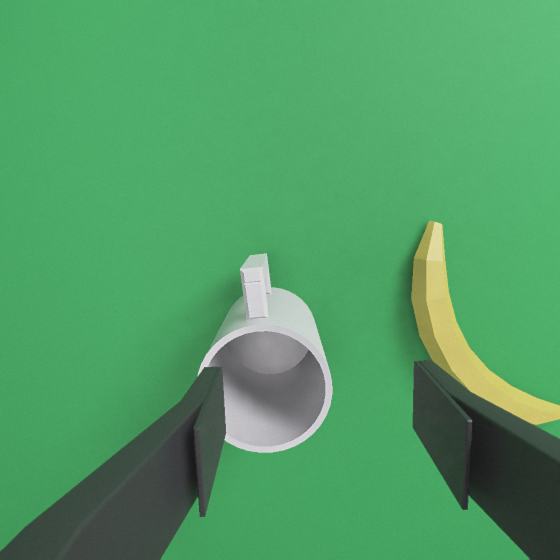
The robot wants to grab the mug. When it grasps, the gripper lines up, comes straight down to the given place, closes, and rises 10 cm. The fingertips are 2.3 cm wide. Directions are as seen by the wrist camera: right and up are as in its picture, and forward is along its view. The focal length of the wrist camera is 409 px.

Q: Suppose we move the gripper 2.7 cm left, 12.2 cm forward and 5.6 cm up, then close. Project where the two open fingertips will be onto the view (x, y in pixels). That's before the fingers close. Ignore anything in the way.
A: (207, 252) and (305, 249)

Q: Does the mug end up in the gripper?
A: Yes.
